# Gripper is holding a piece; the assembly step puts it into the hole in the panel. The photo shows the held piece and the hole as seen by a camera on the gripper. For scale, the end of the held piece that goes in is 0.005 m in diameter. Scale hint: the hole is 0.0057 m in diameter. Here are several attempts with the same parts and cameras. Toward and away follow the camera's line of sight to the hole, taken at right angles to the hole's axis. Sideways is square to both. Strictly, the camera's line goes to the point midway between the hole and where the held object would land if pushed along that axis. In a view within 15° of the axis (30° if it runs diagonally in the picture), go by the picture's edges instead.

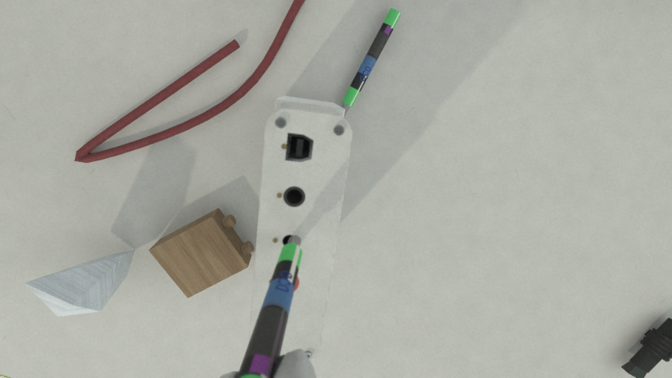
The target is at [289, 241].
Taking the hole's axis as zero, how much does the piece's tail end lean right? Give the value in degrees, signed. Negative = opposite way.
-5.7

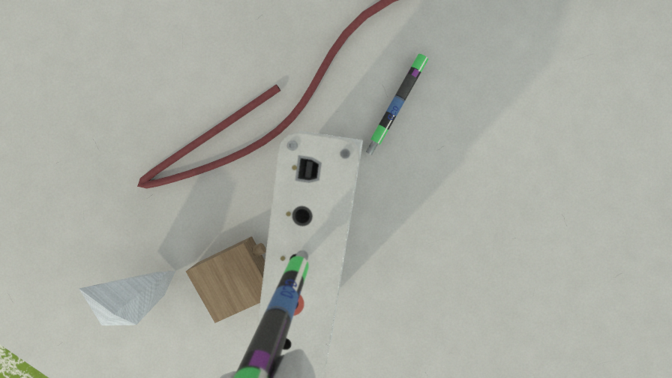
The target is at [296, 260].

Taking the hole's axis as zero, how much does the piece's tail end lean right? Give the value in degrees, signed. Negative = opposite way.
2.6

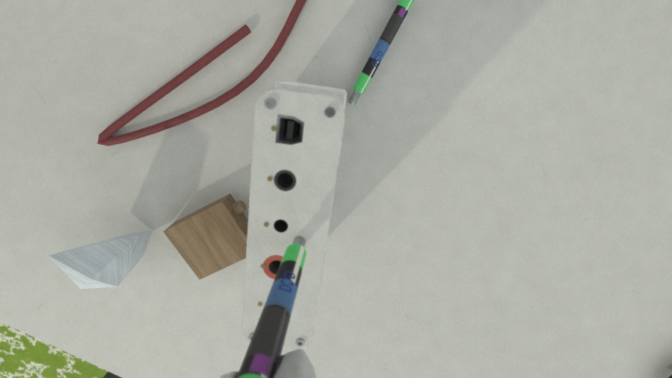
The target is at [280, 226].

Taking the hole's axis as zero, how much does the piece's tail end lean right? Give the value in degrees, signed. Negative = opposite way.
-1.9

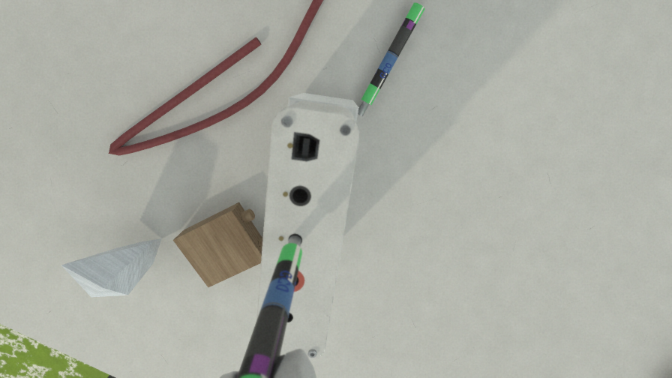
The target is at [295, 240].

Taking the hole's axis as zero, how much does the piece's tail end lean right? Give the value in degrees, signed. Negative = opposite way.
0.0

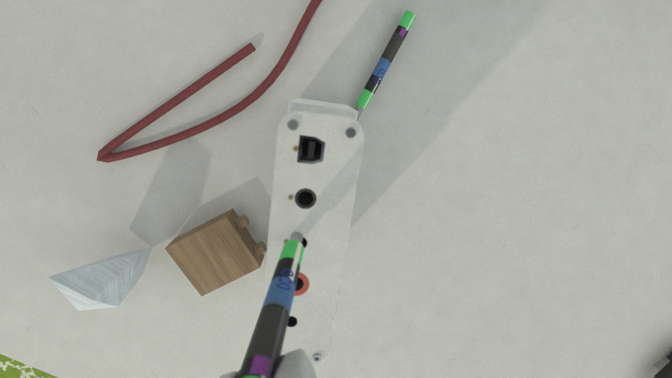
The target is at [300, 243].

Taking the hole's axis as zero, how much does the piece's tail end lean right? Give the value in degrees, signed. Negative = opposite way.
-3.2

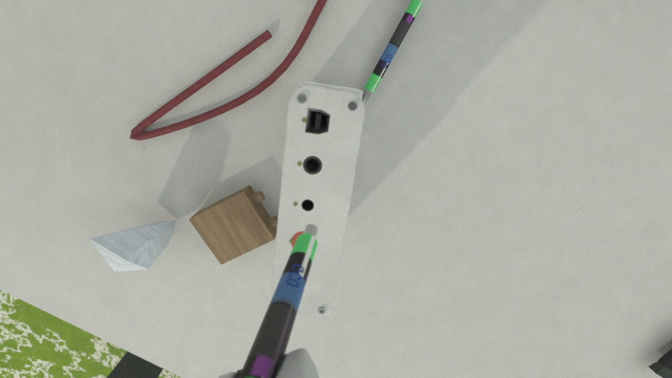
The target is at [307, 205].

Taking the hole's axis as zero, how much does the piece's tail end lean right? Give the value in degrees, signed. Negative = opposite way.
-4.5

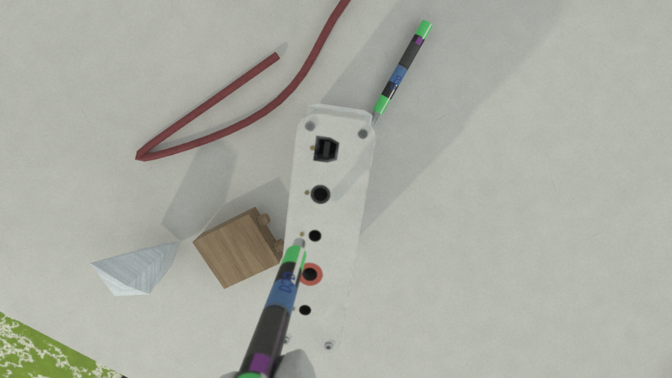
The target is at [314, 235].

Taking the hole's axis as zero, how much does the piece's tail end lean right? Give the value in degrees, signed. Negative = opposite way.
-0.3

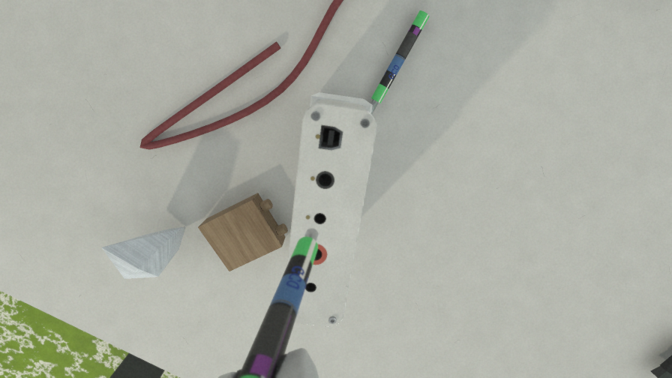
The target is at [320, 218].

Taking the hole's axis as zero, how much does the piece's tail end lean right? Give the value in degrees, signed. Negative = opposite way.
-5.5
